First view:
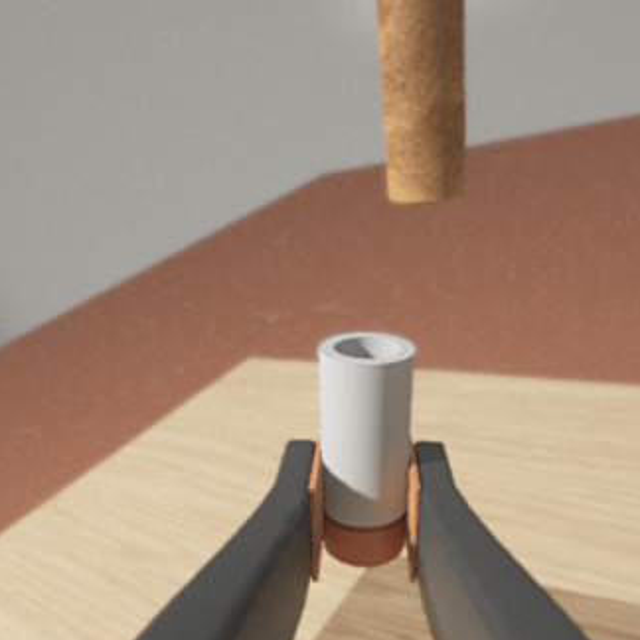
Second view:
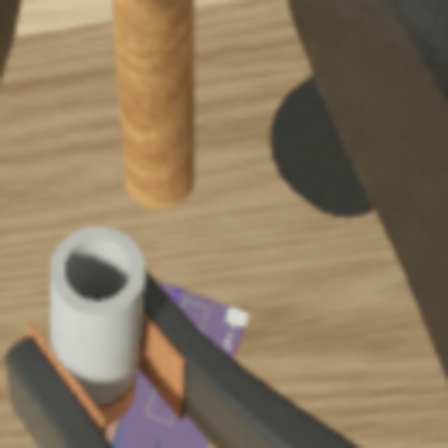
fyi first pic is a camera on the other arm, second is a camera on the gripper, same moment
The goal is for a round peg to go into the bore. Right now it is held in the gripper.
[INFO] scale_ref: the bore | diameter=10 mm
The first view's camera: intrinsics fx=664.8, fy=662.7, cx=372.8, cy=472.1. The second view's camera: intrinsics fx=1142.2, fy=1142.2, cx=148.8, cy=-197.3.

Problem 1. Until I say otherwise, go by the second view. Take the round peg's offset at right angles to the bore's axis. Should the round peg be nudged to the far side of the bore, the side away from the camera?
No
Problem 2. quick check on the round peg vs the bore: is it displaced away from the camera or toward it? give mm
away from the camera, 1.5 mm
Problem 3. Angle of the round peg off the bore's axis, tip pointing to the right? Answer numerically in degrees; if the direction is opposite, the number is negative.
+4
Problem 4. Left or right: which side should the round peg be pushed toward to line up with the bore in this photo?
left
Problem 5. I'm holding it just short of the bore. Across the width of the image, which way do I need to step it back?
To the left.
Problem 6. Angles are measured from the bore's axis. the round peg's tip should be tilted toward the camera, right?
yes
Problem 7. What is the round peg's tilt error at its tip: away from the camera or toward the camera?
The tip is off by 4° away from the camera.
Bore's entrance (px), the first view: [367, 347]
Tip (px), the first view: [427, 199]
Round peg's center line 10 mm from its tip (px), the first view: [424, 109]
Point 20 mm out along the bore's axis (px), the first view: [369, 201]
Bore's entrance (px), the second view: [97, 269]
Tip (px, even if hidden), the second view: [160, 178]
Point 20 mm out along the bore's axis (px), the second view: [99, 189]
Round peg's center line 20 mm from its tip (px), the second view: [157, 94]
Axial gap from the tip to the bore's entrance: 20.9 mm
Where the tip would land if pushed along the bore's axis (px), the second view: [153, 262]
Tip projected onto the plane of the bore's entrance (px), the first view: [418, 357]
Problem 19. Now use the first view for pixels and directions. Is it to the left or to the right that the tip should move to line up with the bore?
Left
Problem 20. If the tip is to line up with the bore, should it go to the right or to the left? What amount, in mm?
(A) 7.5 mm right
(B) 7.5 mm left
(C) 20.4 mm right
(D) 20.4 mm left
B
